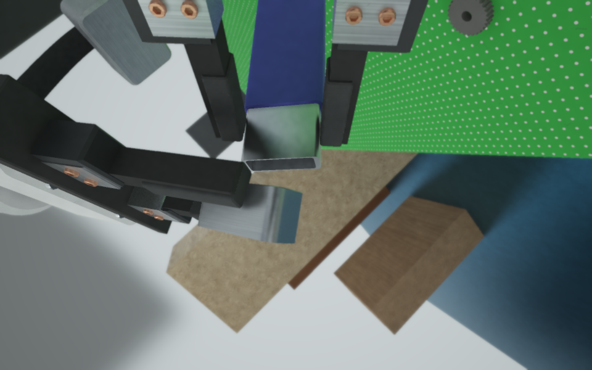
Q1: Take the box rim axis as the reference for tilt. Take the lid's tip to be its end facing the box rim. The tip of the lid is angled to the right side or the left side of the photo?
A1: It is angled to the right side.
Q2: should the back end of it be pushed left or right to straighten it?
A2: right
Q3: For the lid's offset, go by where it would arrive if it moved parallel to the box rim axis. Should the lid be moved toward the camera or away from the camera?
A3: away from the camera
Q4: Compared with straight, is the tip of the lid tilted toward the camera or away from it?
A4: The tip is tilted 18° toward the camera.
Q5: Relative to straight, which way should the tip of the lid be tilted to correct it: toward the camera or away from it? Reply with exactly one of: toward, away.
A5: away
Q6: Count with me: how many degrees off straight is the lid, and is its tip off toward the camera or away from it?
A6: 18 degrees, toward the camera.
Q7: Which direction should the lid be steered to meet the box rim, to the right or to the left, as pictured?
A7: It should be steered to the right.
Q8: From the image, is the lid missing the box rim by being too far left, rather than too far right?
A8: Yes
